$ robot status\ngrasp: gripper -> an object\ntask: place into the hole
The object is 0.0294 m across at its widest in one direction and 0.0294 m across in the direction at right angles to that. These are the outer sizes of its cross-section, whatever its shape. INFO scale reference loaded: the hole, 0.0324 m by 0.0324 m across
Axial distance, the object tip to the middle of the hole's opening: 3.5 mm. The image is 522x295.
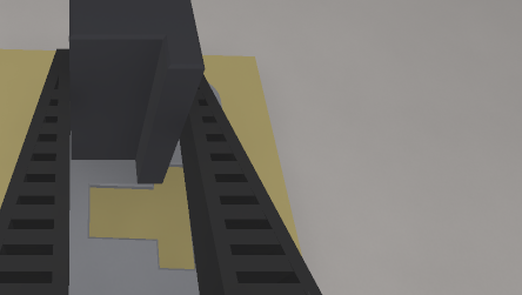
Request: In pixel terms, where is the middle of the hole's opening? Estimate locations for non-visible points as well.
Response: (140, 211)
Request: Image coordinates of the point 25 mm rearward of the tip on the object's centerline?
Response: (119, 105)
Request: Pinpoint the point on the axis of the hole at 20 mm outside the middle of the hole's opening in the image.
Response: (148, 190)
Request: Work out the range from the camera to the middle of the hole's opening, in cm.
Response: 16.4 cm
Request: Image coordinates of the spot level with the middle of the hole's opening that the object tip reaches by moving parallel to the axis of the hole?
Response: (113, 146)
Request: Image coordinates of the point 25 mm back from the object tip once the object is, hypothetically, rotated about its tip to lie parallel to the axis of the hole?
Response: (120, 108)
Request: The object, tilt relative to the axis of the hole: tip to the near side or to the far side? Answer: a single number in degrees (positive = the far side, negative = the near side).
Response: -2
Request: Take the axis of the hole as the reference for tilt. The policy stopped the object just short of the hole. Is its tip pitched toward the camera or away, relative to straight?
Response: Its tip is pitched toward the camera.
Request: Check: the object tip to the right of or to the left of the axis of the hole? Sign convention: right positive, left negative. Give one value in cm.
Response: -1.4
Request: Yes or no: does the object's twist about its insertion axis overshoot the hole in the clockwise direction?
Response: No
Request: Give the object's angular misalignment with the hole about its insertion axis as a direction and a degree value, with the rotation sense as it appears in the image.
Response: anticlockwise 2 deg
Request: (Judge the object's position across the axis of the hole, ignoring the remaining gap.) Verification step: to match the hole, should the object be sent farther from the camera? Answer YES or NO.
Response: NO
